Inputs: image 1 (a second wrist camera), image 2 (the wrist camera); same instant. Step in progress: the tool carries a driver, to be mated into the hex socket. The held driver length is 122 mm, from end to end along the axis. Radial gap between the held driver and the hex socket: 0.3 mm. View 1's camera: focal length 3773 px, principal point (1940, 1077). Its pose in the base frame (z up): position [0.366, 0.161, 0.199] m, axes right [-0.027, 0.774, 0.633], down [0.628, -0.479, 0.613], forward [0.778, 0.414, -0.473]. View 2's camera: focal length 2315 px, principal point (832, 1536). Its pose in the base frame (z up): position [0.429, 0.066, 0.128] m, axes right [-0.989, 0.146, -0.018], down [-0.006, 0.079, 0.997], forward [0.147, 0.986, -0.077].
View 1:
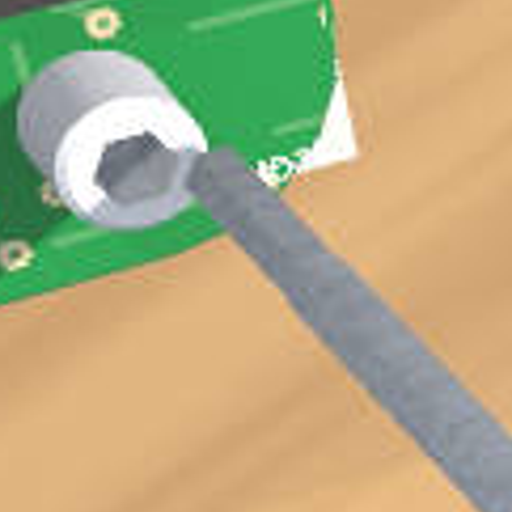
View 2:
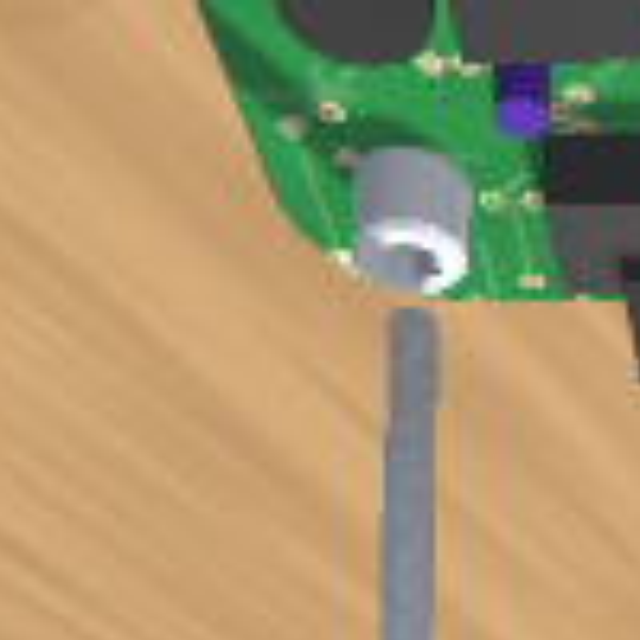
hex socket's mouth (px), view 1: (136, 169)
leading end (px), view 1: (215, 174)
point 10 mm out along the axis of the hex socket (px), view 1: (230, 285)
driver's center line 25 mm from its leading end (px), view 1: (490, 468)
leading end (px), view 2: (413, 318)
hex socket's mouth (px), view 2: (409, 263)
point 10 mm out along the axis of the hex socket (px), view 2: (403, 430)
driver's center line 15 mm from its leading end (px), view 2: (408, 570)
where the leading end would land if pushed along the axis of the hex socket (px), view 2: (414, 293)
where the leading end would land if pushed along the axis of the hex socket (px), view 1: (201, 157)

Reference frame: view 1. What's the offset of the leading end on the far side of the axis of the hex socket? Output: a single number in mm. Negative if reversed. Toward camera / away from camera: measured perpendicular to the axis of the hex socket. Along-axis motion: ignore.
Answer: 1

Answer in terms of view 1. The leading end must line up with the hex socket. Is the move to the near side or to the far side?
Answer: near side
